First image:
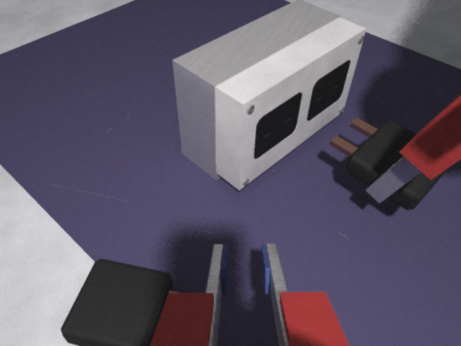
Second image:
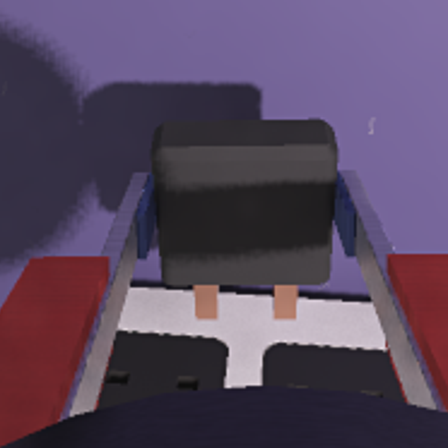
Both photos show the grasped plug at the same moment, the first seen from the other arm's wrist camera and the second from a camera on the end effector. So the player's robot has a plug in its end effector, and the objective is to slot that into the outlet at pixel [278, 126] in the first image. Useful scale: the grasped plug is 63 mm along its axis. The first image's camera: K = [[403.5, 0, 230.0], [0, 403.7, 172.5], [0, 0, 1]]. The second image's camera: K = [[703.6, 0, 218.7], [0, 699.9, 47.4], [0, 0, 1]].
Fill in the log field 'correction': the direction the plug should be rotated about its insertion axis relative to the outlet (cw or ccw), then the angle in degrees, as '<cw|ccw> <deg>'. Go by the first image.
cw 6
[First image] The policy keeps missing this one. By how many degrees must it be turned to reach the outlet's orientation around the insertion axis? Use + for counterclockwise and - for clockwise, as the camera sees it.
-6°
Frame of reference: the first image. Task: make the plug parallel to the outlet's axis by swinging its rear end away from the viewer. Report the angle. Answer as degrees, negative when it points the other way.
0
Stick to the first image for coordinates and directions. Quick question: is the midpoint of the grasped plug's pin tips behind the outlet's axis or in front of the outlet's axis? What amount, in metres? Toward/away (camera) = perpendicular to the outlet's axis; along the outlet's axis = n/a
behind, 0.019 m
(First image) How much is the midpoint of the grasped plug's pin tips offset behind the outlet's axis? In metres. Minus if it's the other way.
0.019
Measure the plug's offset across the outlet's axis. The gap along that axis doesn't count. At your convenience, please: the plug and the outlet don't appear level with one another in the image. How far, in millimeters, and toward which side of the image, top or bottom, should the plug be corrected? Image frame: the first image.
Toward the bottom, 19 mm
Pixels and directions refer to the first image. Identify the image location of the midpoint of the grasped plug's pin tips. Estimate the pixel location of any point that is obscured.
[342, 130]
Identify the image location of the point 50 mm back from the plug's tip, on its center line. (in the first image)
[413, 171]
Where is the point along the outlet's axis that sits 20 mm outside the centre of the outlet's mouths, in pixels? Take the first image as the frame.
[302, 141]
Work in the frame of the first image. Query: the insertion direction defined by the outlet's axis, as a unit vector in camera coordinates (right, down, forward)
[-0.70, -0.53, 0.47]
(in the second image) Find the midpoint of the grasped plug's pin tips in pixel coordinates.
[245, 315]
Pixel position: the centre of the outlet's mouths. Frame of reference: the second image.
[334, 395]
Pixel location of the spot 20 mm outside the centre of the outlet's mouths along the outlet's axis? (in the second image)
[338, 350]
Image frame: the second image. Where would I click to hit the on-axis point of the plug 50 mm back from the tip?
[244, 176]
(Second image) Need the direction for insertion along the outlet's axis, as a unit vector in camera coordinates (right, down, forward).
[0.03, 0.88, 0.47]
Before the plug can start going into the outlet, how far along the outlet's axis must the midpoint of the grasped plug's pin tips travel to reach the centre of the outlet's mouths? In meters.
0.032 m
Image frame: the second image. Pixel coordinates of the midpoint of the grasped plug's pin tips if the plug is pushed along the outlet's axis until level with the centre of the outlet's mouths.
[246, 388]
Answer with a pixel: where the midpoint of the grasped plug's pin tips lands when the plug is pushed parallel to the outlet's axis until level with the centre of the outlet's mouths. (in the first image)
[303, 108]
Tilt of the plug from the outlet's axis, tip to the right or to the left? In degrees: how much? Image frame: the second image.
0°
